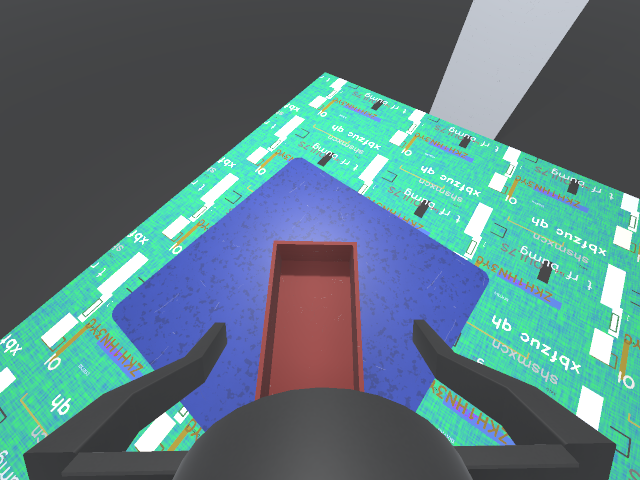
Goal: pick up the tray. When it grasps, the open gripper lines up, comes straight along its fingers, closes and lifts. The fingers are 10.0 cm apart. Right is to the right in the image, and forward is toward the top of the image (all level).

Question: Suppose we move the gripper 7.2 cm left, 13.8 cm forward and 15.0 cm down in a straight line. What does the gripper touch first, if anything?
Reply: The tray
